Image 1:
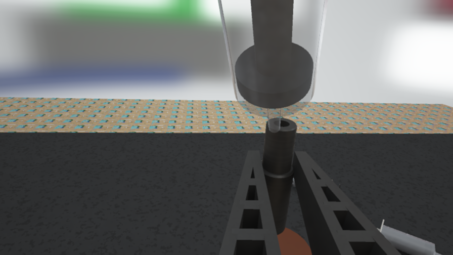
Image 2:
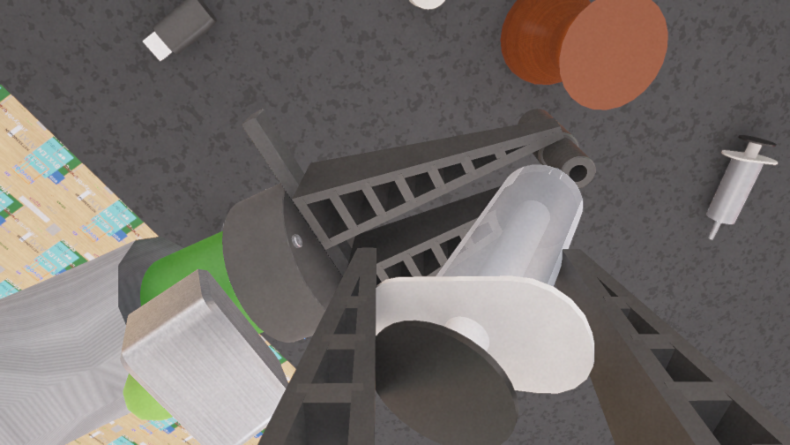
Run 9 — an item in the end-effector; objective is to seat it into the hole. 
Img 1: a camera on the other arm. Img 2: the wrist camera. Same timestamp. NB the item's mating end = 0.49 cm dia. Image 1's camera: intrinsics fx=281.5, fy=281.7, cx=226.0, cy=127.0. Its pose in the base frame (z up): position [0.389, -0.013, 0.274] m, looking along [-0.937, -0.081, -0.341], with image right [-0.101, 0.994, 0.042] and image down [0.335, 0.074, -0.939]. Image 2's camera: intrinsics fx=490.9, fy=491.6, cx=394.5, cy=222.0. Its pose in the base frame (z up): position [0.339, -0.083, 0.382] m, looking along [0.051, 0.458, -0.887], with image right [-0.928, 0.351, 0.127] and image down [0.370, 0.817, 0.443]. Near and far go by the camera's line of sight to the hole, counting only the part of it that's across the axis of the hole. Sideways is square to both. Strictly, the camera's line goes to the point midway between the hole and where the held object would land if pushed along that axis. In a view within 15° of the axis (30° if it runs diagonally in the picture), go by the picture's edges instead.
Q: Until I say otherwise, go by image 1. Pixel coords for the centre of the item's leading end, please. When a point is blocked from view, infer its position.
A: (274, 128)
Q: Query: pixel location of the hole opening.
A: (281, 123)
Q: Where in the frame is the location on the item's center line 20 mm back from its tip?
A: (273, 89)
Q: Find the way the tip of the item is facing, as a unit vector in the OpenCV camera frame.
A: [0.15, 0.59, 0.80]
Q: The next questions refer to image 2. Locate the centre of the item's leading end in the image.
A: (555, 173)
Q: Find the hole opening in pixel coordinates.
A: (578, 173)
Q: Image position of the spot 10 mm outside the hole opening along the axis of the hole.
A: (589, 186)
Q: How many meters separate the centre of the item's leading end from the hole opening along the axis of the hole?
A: 0.001 m
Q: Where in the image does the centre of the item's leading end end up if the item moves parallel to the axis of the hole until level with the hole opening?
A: (554, 172)
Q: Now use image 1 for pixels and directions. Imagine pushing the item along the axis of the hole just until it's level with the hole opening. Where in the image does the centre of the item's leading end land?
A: (274, 131)
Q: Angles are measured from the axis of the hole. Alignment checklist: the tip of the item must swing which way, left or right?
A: left
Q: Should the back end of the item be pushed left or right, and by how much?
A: Right, 4°
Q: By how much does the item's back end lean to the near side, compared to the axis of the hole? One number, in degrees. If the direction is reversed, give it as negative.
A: 29
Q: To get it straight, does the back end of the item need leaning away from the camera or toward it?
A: Away from the camera
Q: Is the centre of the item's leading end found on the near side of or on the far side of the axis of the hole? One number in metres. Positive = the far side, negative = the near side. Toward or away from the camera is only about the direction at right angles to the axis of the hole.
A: -0.007
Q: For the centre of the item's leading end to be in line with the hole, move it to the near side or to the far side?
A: Far side
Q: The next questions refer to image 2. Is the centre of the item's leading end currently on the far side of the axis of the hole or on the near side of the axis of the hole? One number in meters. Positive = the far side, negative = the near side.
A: -0.006
